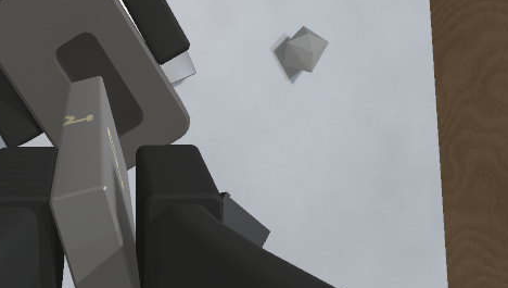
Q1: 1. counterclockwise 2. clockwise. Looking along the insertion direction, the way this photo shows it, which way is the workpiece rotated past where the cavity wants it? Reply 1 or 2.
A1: 2

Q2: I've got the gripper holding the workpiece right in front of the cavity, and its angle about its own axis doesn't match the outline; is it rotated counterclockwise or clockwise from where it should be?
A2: It's rotated 18° clockwise from where it should be.

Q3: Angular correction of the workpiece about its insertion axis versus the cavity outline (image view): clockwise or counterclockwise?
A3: counterclockwise

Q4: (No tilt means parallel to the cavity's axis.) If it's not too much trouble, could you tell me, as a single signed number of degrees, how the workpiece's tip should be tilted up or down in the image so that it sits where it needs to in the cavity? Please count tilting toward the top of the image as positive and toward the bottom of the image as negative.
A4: -2°

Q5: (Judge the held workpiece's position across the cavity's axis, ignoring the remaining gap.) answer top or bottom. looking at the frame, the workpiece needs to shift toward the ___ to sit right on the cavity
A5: top

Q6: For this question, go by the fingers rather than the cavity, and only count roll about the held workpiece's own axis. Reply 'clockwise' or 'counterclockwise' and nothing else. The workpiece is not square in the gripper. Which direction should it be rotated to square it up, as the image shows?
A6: clockwise

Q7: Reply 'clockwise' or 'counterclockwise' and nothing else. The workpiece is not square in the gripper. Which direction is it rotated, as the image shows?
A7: counterclockwise

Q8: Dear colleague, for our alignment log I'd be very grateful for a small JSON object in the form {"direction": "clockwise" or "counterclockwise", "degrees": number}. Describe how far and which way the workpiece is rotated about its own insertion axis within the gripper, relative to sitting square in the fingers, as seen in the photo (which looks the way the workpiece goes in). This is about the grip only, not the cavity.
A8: {"direction": "counterclockwise", "degrees": 14}
